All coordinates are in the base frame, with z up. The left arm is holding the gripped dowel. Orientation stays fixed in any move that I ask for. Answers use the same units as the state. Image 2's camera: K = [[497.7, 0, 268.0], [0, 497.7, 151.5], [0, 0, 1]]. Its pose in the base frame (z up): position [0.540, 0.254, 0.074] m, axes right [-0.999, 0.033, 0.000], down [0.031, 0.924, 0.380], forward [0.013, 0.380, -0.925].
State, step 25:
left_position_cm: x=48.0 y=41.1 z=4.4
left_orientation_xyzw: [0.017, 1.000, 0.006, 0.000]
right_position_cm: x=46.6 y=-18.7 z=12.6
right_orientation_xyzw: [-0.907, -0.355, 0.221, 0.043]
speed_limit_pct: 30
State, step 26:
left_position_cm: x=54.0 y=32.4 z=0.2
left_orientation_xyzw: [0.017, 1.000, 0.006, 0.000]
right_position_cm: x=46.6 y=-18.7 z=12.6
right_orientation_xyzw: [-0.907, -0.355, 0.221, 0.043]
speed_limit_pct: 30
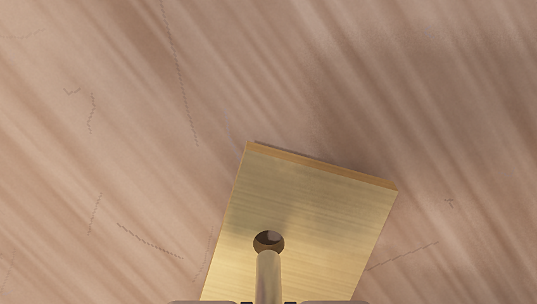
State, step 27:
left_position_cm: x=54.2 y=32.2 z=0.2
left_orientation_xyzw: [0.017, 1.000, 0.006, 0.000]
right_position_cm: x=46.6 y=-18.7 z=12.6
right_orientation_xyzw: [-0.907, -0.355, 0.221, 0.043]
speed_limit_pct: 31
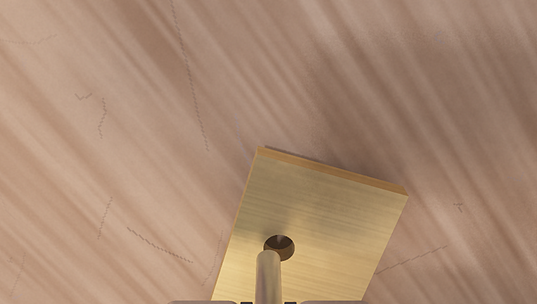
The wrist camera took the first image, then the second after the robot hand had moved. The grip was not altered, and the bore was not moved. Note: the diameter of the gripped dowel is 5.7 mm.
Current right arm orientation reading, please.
[-0.907, -0.355, 0.221, 0.043]
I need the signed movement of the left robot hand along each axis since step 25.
x=6.2 y=-8.9 z=-4.2
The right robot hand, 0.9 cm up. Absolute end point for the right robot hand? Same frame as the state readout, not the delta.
x=46.6 y=-18.7 z=13.5
